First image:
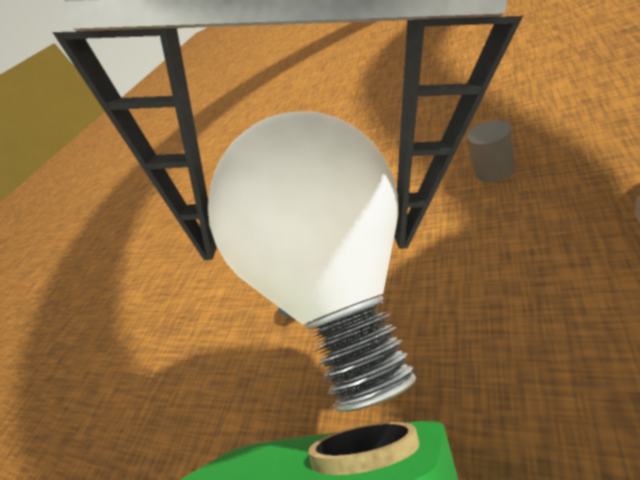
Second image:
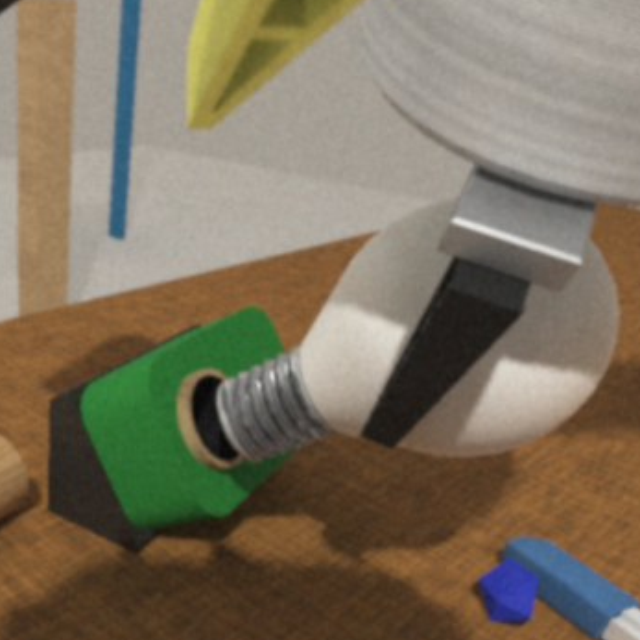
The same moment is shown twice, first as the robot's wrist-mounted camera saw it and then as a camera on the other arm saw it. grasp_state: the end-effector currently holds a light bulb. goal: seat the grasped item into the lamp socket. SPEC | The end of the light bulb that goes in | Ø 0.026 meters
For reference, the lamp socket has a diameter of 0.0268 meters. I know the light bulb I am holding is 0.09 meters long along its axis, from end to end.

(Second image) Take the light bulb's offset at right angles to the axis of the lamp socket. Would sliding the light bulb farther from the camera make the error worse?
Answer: No
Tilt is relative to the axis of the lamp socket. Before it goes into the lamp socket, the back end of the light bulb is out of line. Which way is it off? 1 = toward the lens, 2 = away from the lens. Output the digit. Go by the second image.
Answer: 2
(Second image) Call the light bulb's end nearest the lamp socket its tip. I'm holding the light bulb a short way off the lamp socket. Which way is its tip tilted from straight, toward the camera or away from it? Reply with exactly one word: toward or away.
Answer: toward
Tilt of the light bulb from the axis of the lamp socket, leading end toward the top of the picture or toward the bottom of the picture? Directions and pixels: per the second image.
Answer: down
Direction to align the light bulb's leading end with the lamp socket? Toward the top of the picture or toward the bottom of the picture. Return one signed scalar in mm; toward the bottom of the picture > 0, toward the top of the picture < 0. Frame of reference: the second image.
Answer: -3.0
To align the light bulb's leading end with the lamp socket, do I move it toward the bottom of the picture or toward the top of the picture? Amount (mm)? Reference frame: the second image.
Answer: up, 3.0 mm
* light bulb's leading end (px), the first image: (375,394)
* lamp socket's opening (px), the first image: (361,438)
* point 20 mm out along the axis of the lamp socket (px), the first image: (346,365)
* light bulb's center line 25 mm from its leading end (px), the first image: (344,312)
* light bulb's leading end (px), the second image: (240,421)
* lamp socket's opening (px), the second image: (219,417)
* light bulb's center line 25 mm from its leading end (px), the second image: (321,388)
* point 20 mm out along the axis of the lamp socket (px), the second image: (276,400)
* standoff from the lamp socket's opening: 10.5 mm
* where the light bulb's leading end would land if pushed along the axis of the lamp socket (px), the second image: (211,430)
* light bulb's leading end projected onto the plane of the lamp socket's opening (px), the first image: (384,433)
